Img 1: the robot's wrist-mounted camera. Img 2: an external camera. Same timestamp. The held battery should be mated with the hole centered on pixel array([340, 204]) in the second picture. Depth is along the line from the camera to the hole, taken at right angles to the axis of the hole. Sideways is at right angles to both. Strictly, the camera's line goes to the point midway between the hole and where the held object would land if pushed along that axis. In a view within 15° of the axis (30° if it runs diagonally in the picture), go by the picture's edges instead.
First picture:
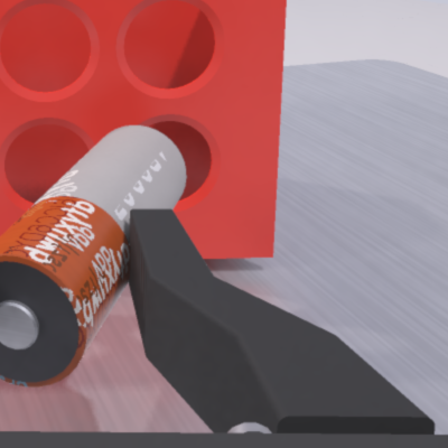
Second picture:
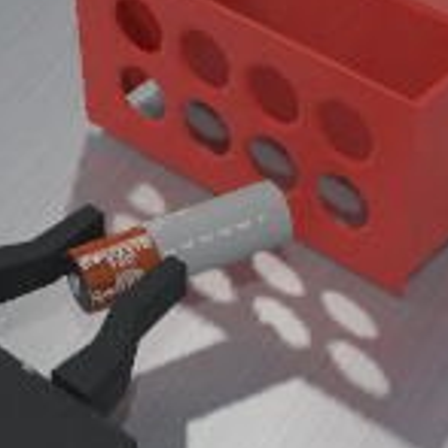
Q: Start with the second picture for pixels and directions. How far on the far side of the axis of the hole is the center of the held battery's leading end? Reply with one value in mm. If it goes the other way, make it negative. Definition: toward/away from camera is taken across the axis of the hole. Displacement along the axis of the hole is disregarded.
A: 0.6
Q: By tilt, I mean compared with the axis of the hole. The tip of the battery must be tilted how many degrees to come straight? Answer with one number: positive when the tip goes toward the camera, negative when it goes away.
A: -11.4°
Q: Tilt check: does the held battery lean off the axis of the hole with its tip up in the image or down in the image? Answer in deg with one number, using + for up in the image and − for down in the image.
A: -18.0
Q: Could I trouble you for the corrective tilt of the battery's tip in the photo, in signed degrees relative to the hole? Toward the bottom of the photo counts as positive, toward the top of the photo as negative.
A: -18.0°
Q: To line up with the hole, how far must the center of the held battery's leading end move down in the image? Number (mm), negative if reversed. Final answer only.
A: 11.4
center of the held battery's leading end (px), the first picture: (138, 171)
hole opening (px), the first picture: (168, 164)
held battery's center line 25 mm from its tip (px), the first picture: (105, 212)
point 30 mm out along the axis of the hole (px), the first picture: (190, 212)
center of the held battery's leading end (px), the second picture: (277, 210)
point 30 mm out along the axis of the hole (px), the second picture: (281, 253)
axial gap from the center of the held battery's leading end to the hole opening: 20.4 mm
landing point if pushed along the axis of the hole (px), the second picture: (317, 178)
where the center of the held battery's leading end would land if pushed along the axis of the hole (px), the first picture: (128, 142)
